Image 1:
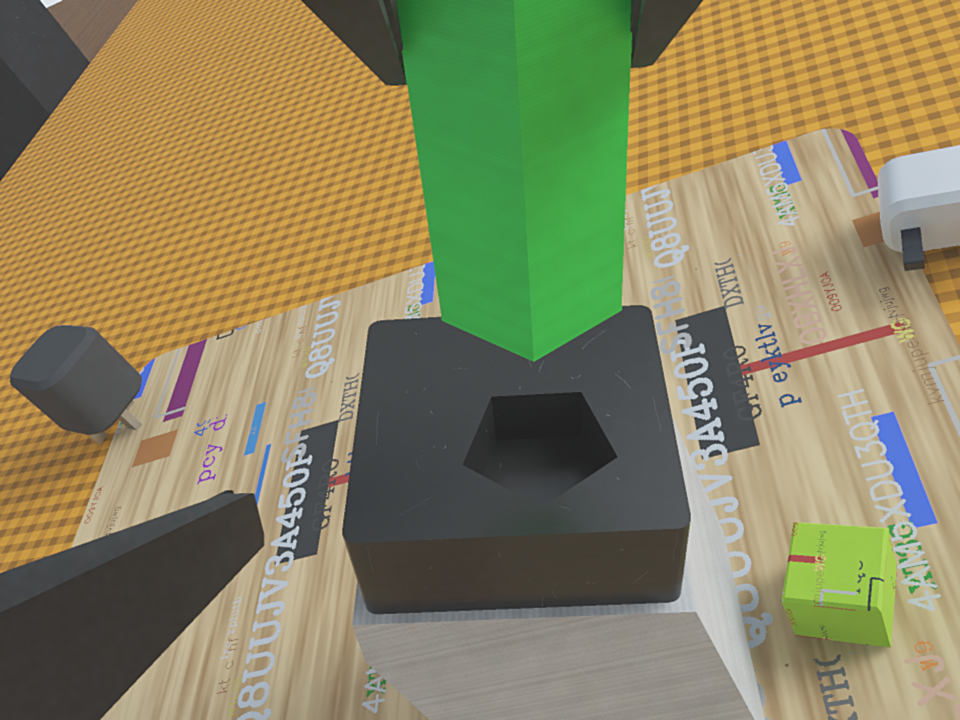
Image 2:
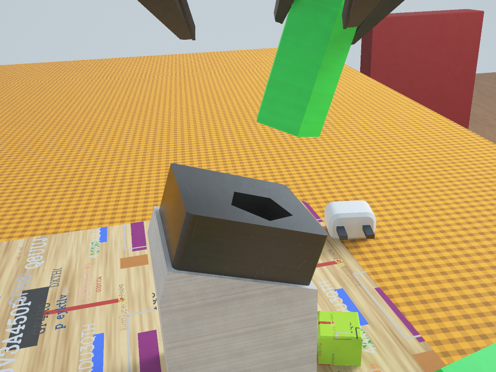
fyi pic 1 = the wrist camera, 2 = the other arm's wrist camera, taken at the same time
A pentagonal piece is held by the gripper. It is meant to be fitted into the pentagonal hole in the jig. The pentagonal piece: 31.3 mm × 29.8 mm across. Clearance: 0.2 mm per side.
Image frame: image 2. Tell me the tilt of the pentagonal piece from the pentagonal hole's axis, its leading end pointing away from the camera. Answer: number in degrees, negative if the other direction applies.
0.0
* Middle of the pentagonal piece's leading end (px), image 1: (530, 296)
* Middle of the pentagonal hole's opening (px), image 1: (538, 441)
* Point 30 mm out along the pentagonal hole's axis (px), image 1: (532, 337)
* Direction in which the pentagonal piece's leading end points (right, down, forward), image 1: [0.08, 0.71, 0.70]
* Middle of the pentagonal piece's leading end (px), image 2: (285, 126)
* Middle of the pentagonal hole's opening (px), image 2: (259, 205)
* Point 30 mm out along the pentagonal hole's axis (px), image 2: (278, 147)
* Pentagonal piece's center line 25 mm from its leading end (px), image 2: (302, 72)
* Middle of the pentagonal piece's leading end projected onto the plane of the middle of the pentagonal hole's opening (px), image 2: (259, 205)
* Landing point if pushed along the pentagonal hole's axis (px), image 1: (538, 441)
